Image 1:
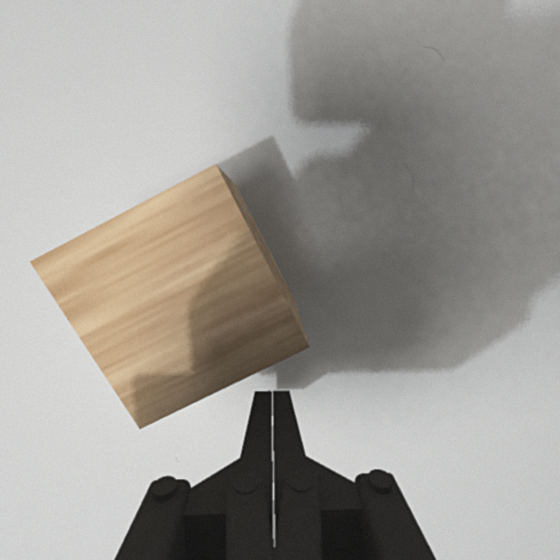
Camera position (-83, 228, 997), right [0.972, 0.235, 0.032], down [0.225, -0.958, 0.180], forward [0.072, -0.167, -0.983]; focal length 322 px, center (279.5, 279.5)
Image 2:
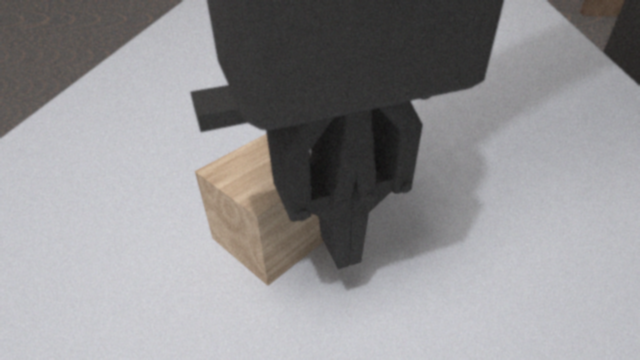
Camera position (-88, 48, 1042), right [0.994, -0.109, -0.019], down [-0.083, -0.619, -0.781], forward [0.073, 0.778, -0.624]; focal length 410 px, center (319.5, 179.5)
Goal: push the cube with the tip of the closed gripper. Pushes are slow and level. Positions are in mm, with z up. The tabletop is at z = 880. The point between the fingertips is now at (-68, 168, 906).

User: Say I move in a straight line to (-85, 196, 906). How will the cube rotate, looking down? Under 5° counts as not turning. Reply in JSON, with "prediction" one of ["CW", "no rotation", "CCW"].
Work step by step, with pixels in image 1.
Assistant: The push goes from (272, 421) to (237, 325).
In image 1, it goes mostly up.
The center of mass is at (197, 286).
The push's line passes right of the center of mass.
Pushing up, right of the center of mass, turns it counterclockwise.
Answer: {"prediction": "CCW"}

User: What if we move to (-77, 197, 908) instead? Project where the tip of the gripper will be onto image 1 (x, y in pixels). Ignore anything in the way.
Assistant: (266, 333)

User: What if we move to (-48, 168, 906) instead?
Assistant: (334, 433)

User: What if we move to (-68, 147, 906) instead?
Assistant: (257, 480)

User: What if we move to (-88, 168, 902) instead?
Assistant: (211, 402)

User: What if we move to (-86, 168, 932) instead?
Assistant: (197, 474)
